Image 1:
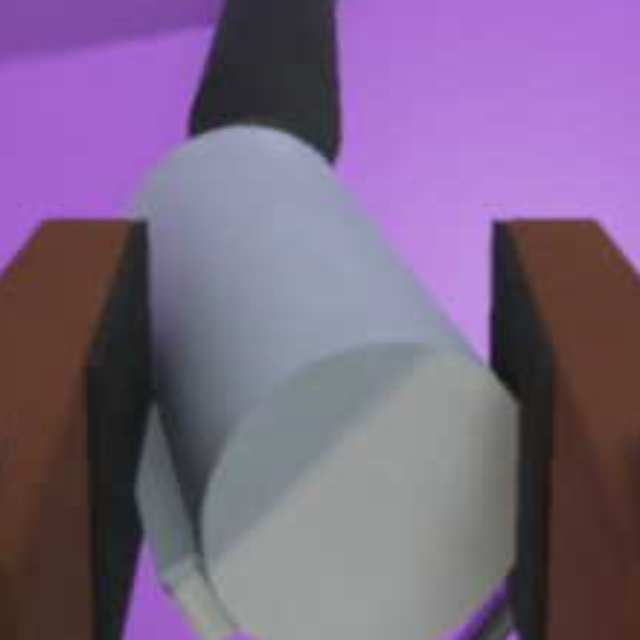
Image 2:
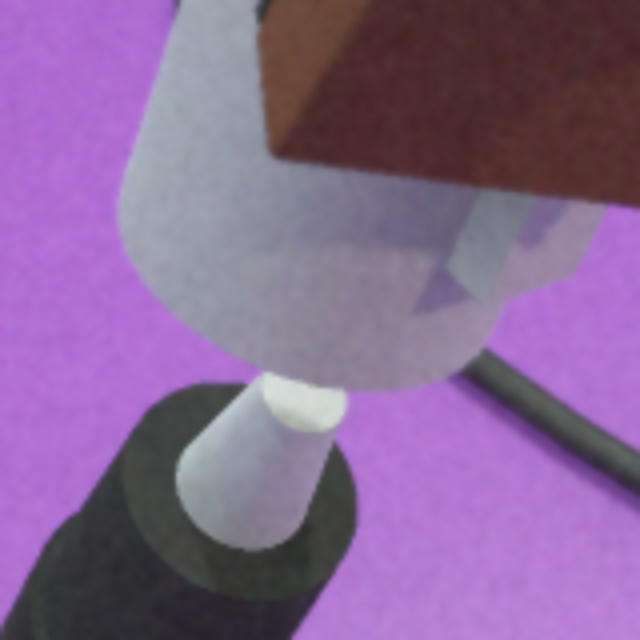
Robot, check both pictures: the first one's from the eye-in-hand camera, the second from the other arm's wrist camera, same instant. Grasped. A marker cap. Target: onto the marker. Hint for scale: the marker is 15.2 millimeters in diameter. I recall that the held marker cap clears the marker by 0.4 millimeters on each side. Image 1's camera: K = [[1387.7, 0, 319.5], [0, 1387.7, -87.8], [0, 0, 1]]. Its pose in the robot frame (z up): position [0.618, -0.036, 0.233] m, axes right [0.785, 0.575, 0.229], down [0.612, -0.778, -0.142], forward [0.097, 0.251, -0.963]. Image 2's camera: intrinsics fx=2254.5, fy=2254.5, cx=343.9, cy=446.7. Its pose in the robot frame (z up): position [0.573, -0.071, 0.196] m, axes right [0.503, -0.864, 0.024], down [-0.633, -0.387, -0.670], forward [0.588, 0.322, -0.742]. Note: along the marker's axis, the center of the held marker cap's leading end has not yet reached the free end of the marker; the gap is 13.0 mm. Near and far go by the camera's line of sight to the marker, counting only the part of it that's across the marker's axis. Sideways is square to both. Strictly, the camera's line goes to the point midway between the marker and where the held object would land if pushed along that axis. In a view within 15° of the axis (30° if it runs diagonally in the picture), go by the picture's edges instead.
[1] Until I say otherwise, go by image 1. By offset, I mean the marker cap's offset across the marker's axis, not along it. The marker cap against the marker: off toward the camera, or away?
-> toward the camera
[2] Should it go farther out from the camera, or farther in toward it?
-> Farther out from the camera, 4 mm.
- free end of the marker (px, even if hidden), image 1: (252, 229)
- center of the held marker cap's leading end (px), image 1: (236, 239)
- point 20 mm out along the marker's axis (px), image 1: (239, 334)
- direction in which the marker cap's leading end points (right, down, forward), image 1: [-0.25, -0.16, 0.95]
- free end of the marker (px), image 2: (304, 393)
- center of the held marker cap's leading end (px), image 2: (308, 255)
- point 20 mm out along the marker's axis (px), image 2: (451, 169)
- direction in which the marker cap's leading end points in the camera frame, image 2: [-0.31, 0.69, 0.66]
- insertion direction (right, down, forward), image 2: [-0.34, 0.48, 0.81]
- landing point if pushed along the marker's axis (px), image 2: (224, 395)
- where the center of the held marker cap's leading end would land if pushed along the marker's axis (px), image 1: (245, 181)
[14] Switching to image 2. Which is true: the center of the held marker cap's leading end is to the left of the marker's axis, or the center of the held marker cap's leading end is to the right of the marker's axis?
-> left
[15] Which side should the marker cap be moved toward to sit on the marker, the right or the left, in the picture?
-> right
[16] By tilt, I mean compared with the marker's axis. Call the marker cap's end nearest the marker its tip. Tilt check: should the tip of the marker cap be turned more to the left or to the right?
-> left
